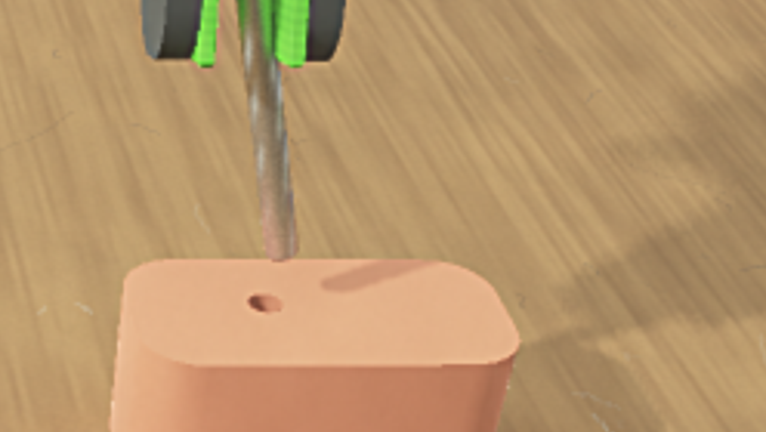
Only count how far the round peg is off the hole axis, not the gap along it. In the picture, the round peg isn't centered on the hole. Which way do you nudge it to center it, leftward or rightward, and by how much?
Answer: Leftward, 1.4 mm

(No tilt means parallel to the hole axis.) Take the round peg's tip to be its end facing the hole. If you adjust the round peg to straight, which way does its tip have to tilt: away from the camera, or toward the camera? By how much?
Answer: Toward the camera, 2 degrees

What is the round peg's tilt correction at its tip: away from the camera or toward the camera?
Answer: The tip needs 2° toward the camera.

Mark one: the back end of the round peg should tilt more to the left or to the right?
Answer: right

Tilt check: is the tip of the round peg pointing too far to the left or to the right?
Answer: right
